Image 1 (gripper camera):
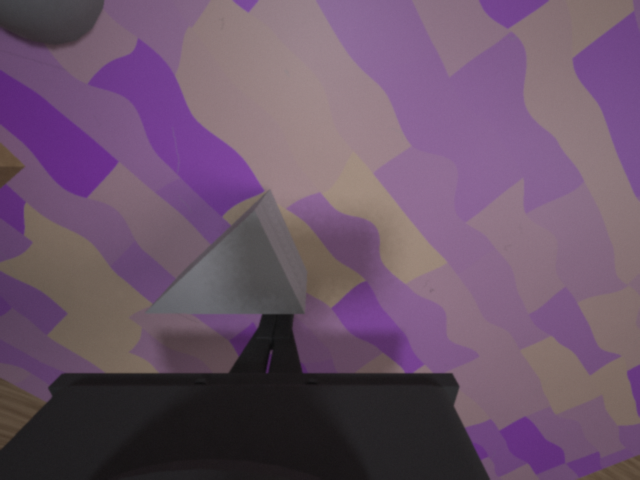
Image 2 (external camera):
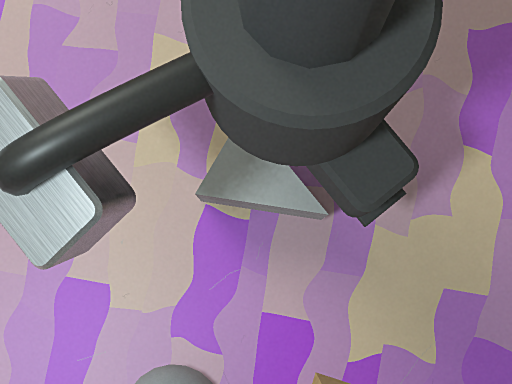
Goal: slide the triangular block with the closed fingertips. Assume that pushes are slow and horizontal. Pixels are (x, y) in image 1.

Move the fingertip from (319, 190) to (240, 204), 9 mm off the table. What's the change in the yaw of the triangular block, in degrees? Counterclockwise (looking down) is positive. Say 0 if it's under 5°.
34
